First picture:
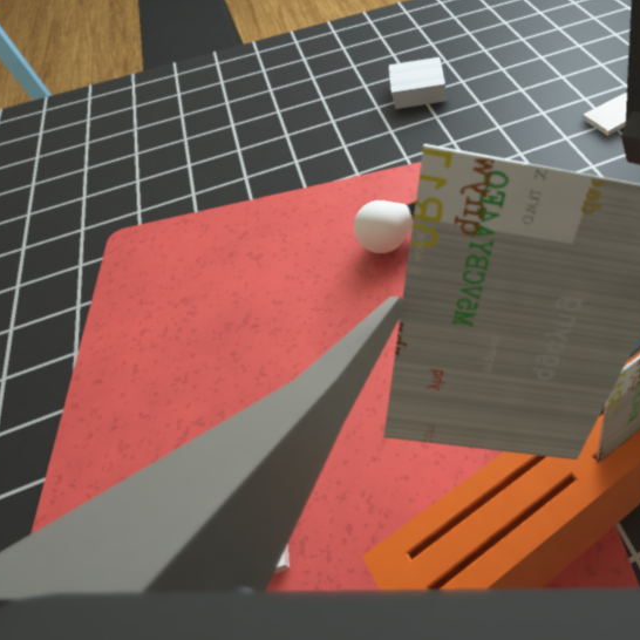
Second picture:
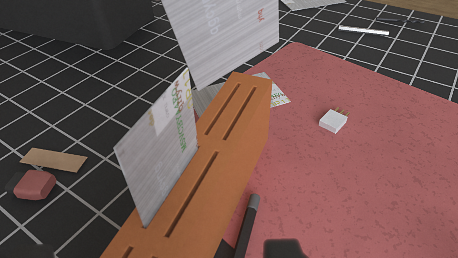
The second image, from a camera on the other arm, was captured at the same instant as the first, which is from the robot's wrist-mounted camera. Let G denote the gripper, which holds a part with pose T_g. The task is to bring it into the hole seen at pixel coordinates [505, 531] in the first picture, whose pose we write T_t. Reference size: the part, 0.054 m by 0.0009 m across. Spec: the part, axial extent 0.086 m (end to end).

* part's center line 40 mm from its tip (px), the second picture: [228, 7]
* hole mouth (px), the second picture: [223, 106]
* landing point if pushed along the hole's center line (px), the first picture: [491, 492]
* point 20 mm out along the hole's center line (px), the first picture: [501, 509]
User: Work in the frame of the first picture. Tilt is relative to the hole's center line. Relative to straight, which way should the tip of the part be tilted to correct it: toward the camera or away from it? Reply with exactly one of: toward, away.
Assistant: away
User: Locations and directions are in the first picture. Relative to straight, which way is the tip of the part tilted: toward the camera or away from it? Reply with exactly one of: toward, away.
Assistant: toward
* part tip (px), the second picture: [239, 65]
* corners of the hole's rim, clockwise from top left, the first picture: [428, 587], [570, 474], [575, 480], [432, 594]
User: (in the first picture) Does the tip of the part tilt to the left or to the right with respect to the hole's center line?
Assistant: left
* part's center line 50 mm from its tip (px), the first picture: [524, 315]
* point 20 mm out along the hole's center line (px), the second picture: [222, 80]
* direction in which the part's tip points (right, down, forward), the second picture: [0.15, 0.47, 0.87]
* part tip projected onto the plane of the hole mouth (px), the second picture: [239, 113]
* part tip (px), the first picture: [482, 448]
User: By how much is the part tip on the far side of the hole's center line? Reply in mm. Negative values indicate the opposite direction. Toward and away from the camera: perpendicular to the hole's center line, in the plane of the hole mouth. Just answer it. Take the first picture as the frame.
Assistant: 12.4
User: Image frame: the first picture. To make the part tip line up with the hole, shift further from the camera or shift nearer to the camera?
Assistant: nearer
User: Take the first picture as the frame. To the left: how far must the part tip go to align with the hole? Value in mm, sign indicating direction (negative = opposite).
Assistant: -1.8
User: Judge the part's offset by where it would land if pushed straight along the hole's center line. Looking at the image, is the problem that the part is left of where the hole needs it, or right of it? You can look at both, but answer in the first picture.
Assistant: It's left of it.
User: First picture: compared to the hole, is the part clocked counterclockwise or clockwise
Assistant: clockwise
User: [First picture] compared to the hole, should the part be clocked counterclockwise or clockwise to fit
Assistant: counterclockwise
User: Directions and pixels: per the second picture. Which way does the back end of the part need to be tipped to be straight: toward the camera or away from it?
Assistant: The back end needs to be tipped away from the camera.
